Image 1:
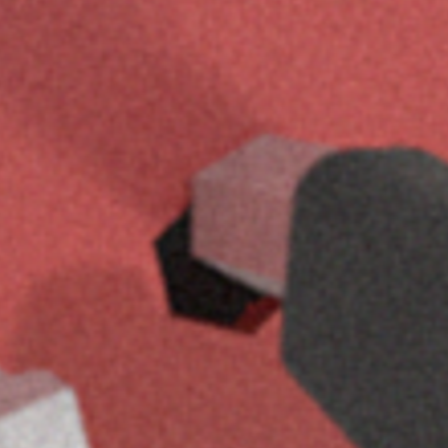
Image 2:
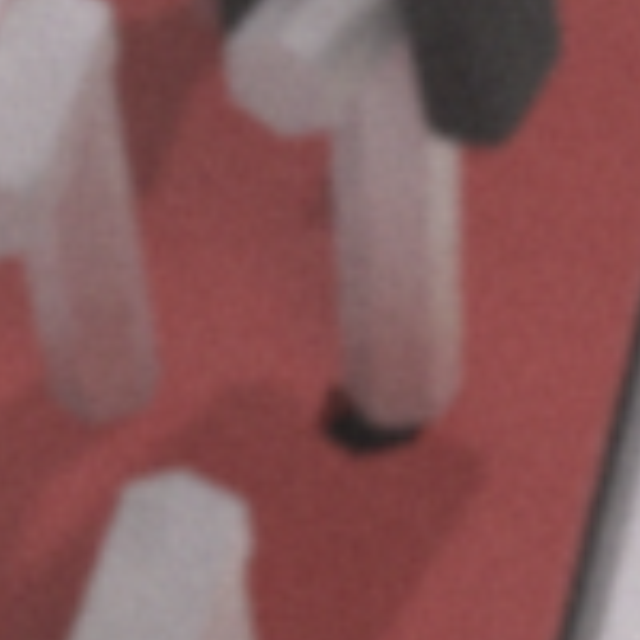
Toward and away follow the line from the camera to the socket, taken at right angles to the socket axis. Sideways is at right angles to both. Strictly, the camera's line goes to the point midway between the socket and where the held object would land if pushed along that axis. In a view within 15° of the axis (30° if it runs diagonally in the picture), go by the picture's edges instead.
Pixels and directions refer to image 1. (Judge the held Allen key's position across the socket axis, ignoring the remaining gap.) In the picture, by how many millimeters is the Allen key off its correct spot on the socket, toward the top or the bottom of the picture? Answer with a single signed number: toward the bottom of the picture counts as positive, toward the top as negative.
-2.8 mm
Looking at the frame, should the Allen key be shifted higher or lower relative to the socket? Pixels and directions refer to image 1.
Lower
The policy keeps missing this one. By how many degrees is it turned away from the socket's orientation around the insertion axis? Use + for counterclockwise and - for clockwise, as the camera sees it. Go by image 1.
-14°
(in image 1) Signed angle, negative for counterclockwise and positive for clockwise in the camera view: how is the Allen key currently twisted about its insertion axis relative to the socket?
14°
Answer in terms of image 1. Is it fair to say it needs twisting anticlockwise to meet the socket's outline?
Yes
